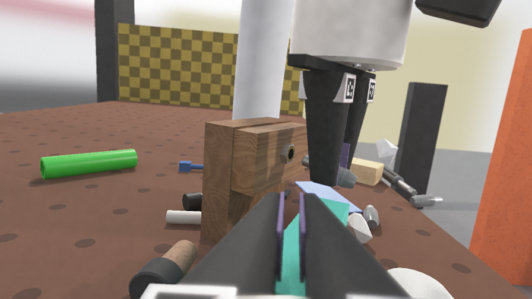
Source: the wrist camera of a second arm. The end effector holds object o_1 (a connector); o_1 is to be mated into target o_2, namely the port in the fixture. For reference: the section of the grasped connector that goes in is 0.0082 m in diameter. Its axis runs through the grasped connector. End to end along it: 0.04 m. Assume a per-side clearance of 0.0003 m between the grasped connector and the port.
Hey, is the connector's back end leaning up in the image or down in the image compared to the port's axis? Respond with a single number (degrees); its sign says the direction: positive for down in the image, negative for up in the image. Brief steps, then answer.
Tip at [302, 159]
30 mm back along its center line: [341, 176]
If it were straight, that would be at [342, 168]
The difference has a component of 9.1 px down in the image
At about 1.44 px/mm, that's 9.1 / 1.44 = 6.3 mm
Its back end leans asin(6.3 / 30) = 12° that way, so its tip points up in the image
Answer: +12

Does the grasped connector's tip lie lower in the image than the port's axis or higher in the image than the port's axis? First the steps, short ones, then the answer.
Tip at [302, 159], port at [290, 154]
Gap along the axis ≈ 14.4 mm
Pushed straight in, it lands at [285, 155]
Its miss has a component of 2.6 px down in the image
Scale that way ≈ 1.3 px/mm
Offset = 2.6 / 1.3 = 2.0 mm
Answer: lower

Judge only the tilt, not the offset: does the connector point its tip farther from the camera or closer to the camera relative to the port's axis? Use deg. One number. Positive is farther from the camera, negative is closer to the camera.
-13

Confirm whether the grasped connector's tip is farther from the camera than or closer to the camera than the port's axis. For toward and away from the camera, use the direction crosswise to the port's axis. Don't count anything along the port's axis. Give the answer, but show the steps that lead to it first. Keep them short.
Tip at [302, 159], port at [290, 154]
Gap along the axis ≈ 14.4 mm
Pushed straight in, it lands at [285, 155]
Its miss has a component of 4.9 px closer to the camera
Scale that way ≈ 0.57 px/mm
Offset = 4.9 / 0.57 = 8.6 mm
Answer: closer
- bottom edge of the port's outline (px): [289, 159]
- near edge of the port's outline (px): [288, 153]
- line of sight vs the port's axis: 65°
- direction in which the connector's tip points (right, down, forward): [-0.87, -0.40, 0.28]
